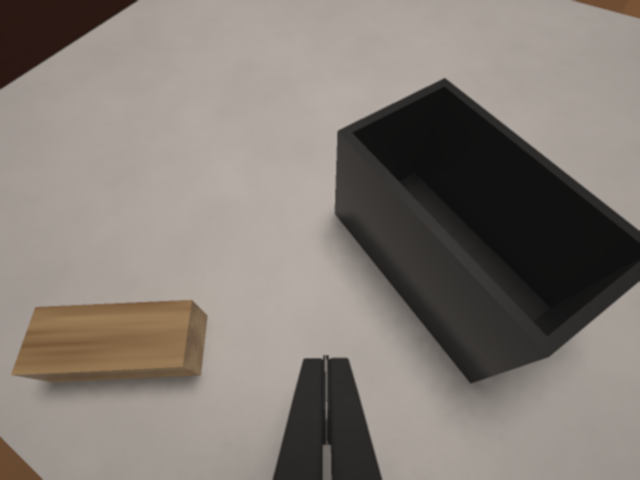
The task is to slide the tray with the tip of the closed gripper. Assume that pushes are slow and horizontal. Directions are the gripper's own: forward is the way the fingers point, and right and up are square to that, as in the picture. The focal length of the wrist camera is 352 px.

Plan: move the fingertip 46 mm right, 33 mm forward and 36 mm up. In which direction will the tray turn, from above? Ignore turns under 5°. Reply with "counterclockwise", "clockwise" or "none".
none

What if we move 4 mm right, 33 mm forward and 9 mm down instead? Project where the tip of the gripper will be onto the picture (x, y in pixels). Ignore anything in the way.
[336, 342]

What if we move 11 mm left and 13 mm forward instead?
[293, 348]

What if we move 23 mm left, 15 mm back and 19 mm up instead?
[236, 342]

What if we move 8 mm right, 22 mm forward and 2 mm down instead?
[348, 340]

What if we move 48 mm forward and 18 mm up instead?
[324, 269]

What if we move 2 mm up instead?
[325, 363]
